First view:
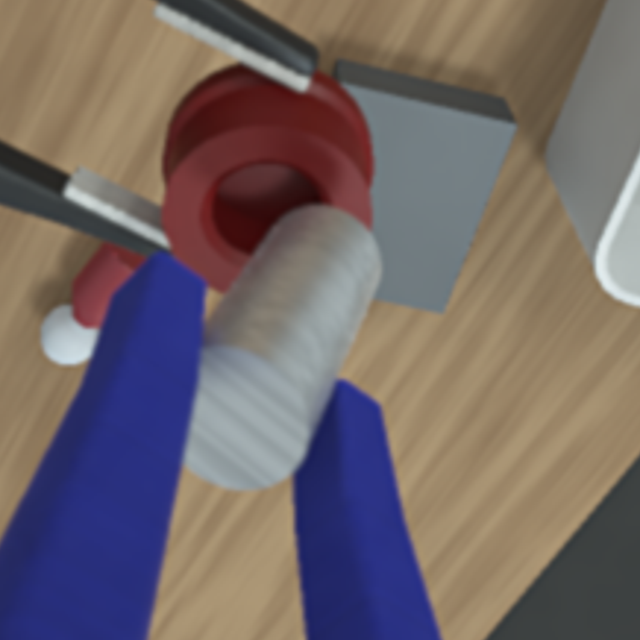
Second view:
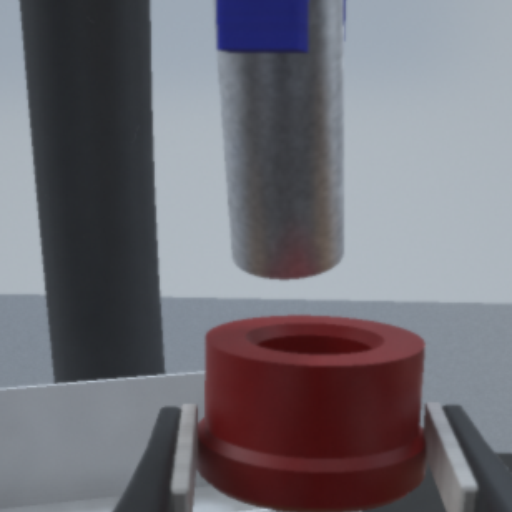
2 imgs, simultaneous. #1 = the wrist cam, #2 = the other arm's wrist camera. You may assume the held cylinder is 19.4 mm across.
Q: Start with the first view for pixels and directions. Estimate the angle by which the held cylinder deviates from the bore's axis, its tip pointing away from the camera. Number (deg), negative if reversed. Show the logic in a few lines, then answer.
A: Tip at (322, 261)
30 mm back along its center line: (274, 345)
If it were straight, that would be at (329, 390)
The difference has a component of 37.3 px closer to the camera
At about 5.59 px/mm, that's 37.3 / 5.59 = 6.7 mm
Its tail end leans asin(6.7 / 30) = 13° that way, so its tip points farther from the camera
Final answer: 13
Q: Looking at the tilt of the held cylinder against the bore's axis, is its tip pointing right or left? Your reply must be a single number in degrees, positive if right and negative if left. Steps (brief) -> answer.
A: Tip at (322, 261)
30 mm back along its center line: (274, 345)
If it were straight, that would be at (329, 390)
The difference has a component of 54.4 px left
At about 7.18 px/mm, that's 54.4 / 7.18 = 7.6 mm
Its tail end leans asin(7.6 / 30) = 15° that way, so its tip points right
Final answer: 15
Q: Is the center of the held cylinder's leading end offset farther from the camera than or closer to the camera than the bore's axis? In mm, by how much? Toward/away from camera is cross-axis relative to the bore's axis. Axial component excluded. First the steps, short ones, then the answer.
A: The first view: tip at (322, 261), bore at (267, 217)
The second view: tip at (287, 252), bore at (314, 337)
Let g be the gap along the axis, d the offset away from the first view's camera, and s the offset to the right in the first view
s ≈ 9.2 mm
In the first view it looks 6.9 mm out along the axis: 0.56 g + 0.83 d - 0.03 s = 6.9
In the second view it looks 14.5 mm out along the axis: 0.97 g + 0.12 d + 0.19 s = 14.5
Solving: g = 13.2 mm, d = -0.2 mm
Final answer: closer, 0.2 mm
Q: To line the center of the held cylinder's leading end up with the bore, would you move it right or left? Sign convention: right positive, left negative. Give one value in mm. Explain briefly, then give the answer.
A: Tip at (322, 261), bore at (267, 217)
Gap along the axis ≈ 13.2 mm
Pushed straight in, it lands at (320, 216)
Its miss has a component of 53.0 px right
Scale that way ≈ 5.76 px/mm
Offset = 53.0 / 5.76 = 9.2 mm
Final answer: -9.2
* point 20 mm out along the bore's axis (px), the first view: (265, 289)
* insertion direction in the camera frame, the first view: [0.01, -0.44, 0.90]
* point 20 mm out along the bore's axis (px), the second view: (319, 218)
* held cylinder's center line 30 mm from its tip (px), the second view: (281, 79)
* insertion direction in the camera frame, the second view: [-0.02, 0.97, 0.26]
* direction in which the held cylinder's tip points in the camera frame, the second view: [0.05, 0.83, 0.56]
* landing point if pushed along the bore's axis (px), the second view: (285, 326)
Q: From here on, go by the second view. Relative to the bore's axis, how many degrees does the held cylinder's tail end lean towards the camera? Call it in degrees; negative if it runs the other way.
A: 19
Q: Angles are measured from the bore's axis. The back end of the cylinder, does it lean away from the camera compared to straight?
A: No
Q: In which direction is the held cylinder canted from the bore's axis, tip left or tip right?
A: right
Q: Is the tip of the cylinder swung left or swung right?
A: It's swung right.
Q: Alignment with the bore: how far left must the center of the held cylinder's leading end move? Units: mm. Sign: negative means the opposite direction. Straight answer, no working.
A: -5.0
